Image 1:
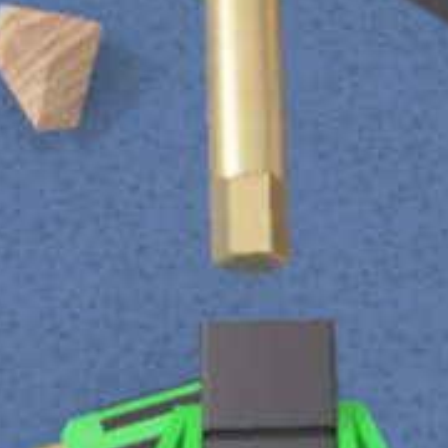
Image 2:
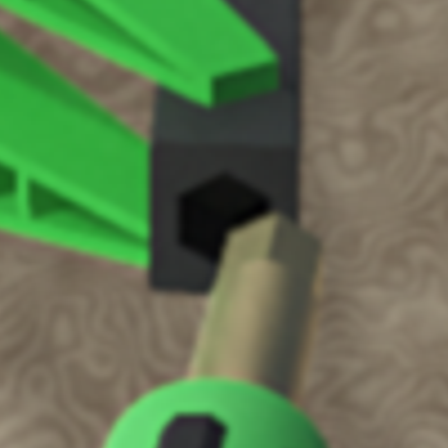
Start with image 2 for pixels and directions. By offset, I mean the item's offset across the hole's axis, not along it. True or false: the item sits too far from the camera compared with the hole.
False
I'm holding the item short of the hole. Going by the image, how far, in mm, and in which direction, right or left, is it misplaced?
4.9 mm, right
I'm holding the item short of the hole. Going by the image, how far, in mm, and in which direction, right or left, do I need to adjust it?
4.9 mm, left
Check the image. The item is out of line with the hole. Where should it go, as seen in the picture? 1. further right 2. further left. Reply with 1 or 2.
2
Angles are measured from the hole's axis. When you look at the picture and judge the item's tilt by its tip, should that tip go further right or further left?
The tip should go further left.
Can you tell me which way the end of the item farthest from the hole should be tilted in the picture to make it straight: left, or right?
Right
